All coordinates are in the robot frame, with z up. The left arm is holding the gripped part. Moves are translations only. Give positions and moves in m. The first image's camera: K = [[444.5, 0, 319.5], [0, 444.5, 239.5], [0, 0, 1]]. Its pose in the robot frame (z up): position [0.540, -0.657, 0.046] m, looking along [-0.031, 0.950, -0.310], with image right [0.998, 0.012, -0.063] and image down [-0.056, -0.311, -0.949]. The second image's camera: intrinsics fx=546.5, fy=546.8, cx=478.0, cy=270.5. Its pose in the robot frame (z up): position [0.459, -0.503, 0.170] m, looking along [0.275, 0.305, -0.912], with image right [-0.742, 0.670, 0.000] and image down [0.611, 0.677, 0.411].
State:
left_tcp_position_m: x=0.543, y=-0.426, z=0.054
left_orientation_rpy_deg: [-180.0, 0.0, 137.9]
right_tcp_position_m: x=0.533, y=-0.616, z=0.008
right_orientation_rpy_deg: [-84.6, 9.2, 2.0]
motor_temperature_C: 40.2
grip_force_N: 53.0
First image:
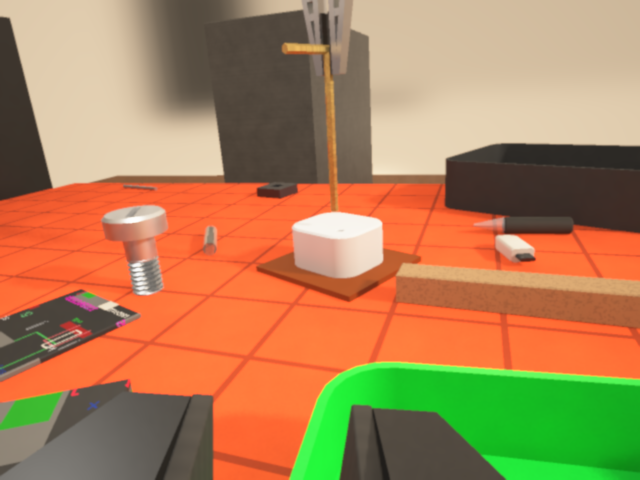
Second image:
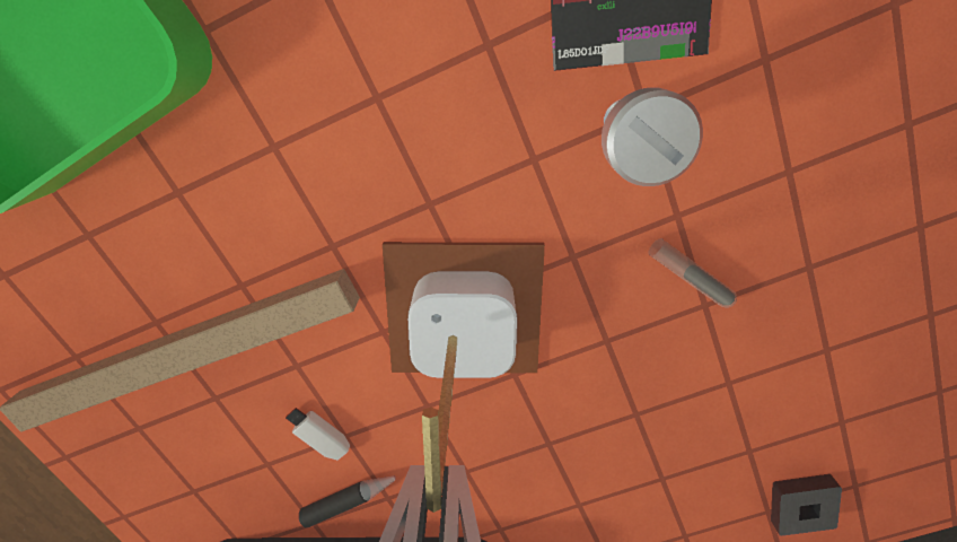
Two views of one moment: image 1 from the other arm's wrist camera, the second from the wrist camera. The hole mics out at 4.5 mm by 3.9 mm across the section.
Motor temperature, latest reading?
40.2 C
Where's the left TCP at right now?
x=0.543, y=-0.426, z=0.054
